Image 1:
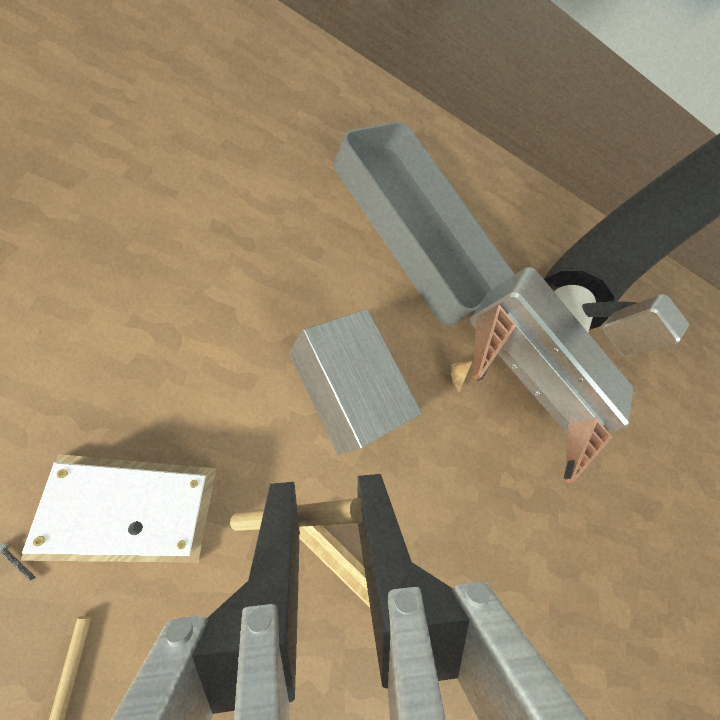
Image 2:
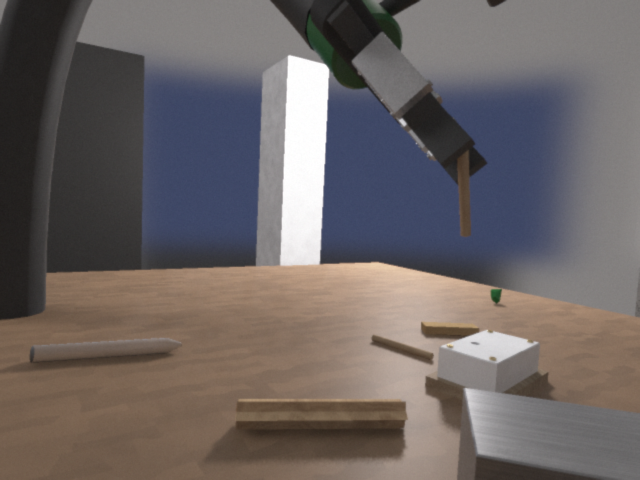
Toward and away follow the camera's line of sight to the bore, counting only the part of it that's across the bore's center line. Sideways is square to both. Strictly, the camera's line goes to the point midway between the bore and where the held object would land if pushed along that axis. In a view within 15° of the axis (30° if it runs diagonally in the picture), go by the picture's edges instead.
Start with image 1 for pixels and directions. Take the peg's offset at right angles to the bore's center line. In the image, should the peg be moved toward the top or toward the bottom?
Bottom

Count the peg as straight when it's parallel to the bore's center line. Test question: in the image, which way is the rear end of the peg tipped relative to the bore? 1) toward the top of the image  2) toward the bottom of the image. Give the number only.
1

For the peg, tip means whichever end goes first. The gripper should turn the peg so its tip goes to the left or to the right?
So the tip goes to the right.

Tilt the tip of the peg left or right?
Right

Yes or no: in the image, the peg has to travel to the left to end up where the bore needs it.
Yes

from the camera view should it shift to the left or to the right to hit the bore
to the left
